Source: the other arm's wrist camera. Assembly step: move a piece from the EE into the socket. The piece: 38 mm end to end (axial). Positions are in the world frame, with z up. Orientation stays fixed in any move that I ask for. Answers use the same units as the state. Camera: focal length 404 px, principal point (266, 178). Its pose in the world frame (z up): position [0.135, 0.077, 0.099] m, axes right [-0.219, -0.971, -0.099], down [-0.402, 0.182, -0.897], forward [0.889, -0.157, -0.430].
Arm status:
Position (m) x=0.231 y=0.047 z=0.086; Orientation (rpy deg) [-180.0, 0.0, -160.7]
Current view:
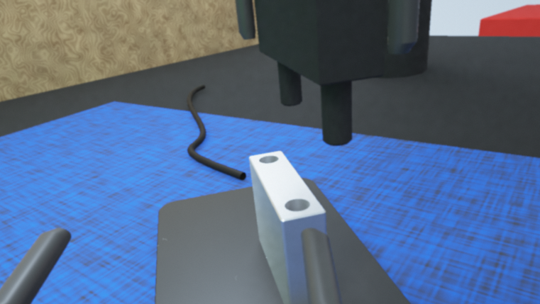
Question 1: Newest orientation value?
[-180.0, 0.0, -160.7]
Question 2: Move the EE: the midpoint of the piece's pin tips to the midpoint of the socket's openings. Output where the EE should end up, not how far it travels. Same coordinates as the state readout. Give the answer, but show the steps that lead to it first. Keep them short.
Now at x=0.231 y=0.047 z=0.086
Move by x=0.017 y=0.006 z=-0.024
x: 0.231 + 0.017 = 0.248
y: 0.047 + 0.006 = 0.053
z: 0.086 - 0.024 = 0.062
Answer: x=0.248 y=0.053 z=0.062
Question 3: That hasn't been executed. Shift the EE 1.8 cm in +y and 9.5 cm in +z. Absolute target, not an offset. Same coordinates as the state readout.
x=0.231 y=0.065 z=0.181
